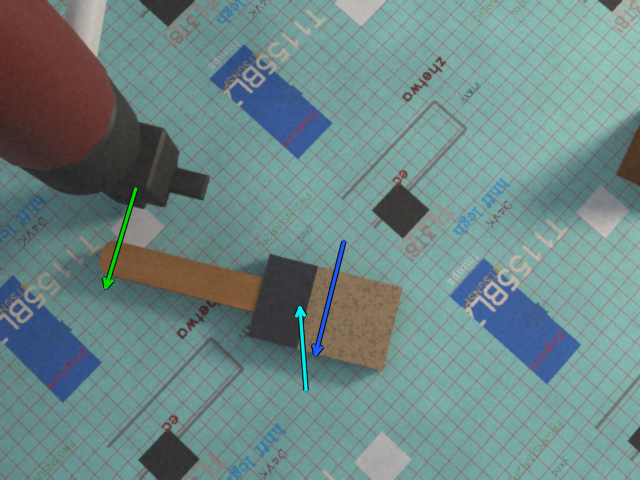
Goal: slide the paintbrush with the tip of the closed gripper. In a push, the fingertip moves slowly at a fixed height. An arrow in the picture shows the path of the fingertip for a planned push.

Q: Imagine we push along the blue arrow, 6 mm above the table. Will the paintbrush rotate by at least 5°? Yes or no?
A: Yes

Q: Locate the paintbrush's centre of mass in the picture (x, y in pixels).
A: [270, 298]
